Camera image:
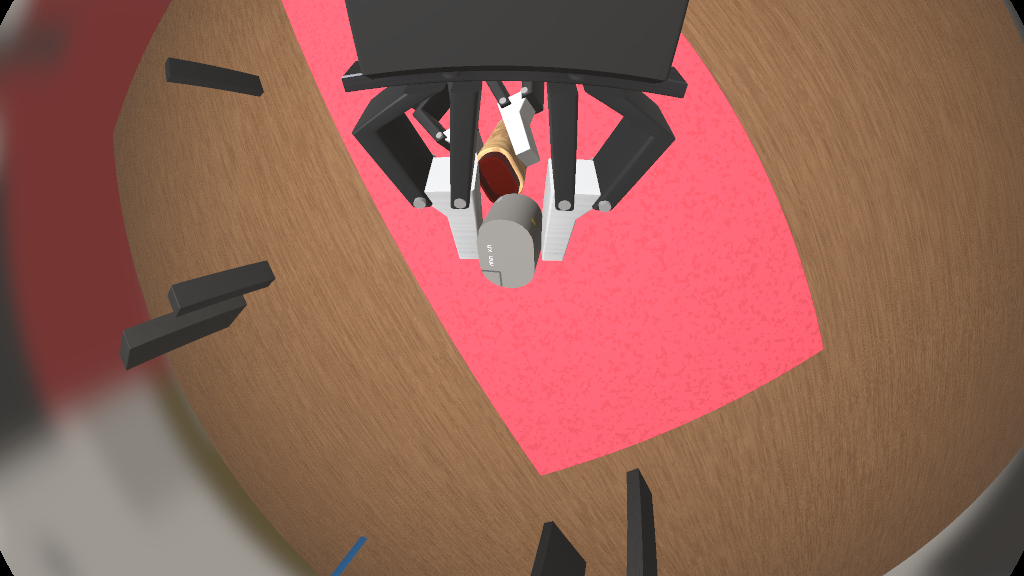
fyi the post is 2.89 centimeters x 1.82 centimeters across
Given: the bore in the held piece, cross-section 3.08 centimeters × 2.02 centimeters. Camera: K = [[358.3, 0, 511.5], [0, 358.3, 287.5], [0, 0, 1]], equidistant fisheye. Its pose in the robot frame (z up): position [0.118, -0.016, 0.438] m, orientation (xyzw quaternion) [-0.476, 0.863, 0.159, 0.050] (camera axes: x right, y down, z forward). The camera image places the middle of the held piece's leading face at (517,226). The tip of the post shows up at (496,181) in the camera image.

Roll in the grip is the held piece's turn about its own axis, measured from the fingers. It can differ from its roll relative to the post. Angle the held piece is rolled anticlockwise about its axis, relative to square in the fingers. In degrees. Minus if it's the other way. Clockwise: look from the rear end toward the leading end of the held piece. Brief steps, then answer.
Across its leading end, its midline runs from (492,225) to (542,228)
Square in the fingers, that would run from (492,223) to (542,229)
So it's rolled about 5° anticlockwise
Answer: 5
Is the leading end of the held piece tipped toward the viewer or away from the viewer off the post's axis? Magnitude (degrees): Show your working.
Leading end at (517,226)
20 mm back along its center line: (508,250)
If it were straight, that would be at (514,248)
The difference has a component of 3.7 px away from the viewer
At about 2.0 px/mm, that's 3.7 / 2.0 = 1.8 mm
Its rear end leans asin(1.8 / 20) = 5° that way, so its leading end points toward the viewer
Answer: Toward, 5°
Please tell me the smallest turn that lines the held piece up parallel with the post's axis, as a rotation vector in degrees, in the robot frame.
[7, -2, 4]
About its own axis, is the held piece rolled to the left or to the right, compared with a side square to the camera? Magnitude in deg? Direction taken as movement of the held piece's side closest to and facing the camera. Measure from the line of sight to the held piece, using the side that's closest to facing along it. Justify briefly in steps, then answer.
Across its leading end, its midline runs from (492,225) to (542,228)
Square to the camera, that would run from (493,217) to (541,236)
So it's rolled about 22° to the left
Answer: Left, 22°
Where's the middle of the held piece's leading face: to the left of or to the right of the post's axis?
Right
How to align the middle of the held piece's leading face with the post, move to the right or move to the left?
Left
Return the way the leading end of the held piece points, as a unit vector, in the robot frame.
[0.37, -0.25, -0.89]
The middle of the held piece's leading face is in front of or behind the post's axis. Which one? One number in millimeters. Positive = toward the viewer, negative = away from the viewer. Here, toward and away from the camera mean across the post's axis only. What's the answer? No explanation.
-7.4
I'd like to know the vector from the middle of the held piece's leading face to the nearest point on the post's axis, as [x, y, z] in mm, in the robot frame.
[15.6, 4.5, 6.4]
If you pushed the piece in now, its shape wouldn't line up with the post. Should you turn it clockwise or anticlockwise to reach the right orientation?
Turn it anticlockwise.
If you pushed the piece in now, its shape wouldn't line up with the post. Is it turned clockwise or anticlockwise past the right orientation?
It's turned clockwise past it.
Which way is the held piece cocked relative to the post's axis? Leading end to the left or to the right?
Right
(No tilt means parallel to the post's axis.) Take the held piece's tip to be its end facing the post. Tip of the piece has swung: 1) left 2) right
2
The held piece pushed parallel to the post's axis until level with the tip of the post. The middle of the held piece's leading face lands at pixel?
(521,200)
